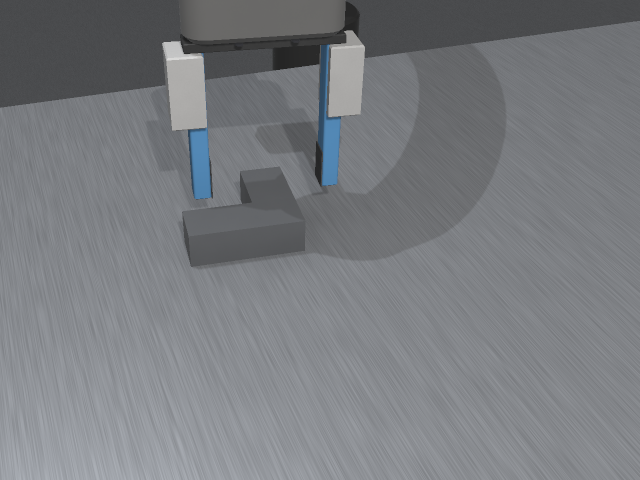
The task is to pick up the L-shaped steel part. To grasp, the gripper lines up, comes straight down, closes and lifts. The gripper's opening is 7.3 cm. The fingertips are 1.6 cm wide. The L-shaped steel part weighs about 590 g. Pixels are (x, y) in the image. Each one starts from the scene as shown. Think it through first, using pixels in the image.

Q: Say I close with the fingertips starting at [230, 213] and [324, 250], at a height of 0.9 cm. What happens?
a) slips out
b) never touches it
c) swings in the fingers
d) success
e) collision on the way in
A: Way in: clear.
The fingers overlap it by 1.4 cm from their tips.
Width at the pads: 4.7 cm
Once gripped, the pads press on it about 20° from head-on.
Weight: about 590 g
Center of mass: [252, 219], 1.3 cm horizontally from the middle of where it's gripped
The pads can hold that.
Answer: d

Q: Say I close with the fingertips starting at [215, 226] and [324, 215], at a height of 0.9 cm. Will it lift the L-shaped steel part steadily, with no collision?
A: Way in: a finger hits the L-shaped steel part at [195, 210].
Answer: No.

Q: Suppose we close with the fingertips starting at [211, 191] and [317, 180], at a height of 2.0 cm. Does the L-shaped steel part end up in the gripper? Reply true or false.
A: Way in: clear.
The fingers overlap it by 0.4 cm from their tips.
Width at the pads: 2.8 cm
Once gripped, the pads press on it head-on.
Weight: about 590 g
Center of mass: [252, 219], 2.8 cm horizontally from the middle of where it's gripped
The pads can hold that.
Answer: true

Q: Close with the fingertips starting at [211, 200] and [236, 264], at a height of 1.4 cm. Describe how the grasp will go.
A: Way in: clear.
The fingers overlap it by 0.9 cm from their tips.
Width at the pads: 2.8 cm
Once gripped, the pads press on it head-on.
Weight: about 590 g
Center of mass: [252, 219], 2.5 cm horizontally from the middle of where it's gripped
The pads can hold that.
Answer: It's held firmly, and lifts cleanly.

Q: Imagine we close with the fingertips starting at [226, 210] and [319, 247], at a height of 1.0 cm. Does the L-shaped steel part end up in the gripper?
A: Way in: clear.
The fingers overlap it by 1.3 cm from their tips.
Width at the pads: 4.7 cm
Once gripped, the pads press on it about 20° from head-on.
Weight: about 590 g
Center of mass: [252, 219], 1.3 cm horizontally from the middle of where it's gripped
The pads can hold that.
Answer: Yes
